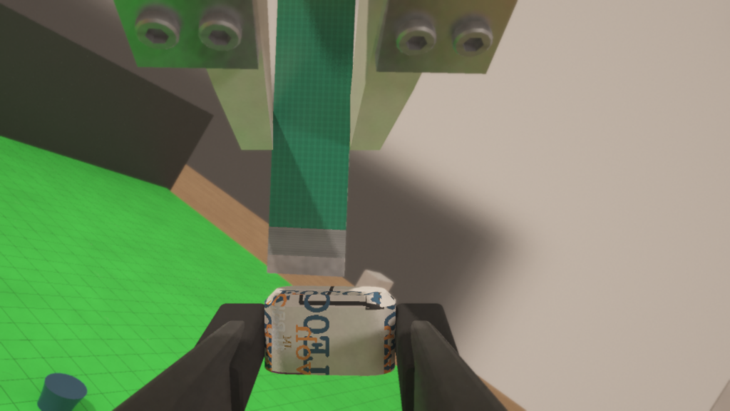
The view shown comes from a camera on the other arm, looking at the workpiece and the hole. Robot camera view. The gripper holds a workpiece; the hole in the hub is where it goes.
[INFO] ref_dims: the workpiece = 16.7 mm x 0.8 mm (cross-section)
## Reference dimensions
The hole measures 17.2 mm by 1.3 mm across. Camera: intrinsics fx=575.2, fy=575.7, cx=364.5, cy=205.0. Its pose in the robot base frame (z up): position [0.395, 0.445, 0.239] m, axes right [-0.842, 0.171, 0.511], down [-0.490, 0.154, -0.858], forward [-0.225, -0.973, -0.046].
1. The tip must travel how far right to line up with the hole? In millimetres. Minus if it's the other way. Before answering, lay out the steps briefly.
Tip at (305, 274), hole at (337, 290)
Gap along the axis ≈ 3.3 mm
Pushed straight in, it lands at (305, 289)
Its miss has a component of 31.8 px left
Scale that way ≈ 4.66 px/mm
Offset = 31.8 / 4.66 = 6.8 mm
=> +6.8
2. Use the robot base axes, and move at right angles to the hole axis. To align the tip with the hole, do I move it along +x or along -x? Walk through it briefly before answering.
Move right ≈ 6.8 mm, along [-0.86, 0.10, 0.50]
Move to the far side ≈ -0.9 mm, along [-0.14, -0.99, -0.05]
x: 6.8 × -0.86 + -0.9 × -0.14 = -5.7 mm
=> -x
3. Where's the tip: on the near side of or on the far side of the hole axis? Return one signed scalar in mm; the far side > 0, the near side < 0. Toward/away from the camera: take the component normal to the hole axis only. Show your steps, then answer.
Tip at (305, 274), hole at (337, 290)
Gap along the axis ≈ 3.3 mm
Pushed straight in, it lands at (305, 289)
Its miss has a component of 0.7 px to the far side
Scale that way ≈ 0.86 px/mm
Offset = 0.7 / 0.86 = 0.8 mm
=> +0.8
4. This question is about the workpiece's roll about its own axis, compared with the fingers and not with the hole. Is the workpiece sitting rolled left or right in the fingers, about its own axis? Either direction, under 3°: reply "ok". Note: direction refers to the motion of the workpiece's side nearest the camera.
left
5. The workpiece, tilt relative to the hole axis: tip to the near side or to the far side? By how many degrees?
0°
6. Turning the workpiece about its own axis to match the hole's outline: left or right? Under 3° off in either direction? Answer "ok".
ok
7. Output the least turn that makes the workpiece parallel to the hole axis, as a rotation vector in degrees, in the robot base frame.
[0, 2, 0]
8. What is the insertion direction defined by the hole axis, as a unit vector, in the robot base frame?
[-0.49, 0.12, -0.86]
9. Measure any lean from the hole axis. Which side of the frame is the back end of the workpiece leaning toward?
Right
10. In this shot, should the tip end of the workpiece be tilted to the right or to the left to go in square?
It should be tilted to the right.
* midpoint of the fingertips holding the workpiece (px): (311, 137)
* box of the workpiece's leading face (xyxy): [266, 272, 344, 277]
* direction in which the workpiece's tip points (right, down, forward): [-0.04, 1.00, 0.03]
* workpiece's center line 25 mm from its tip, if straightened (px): (305, 158)
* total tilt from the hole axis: 2°
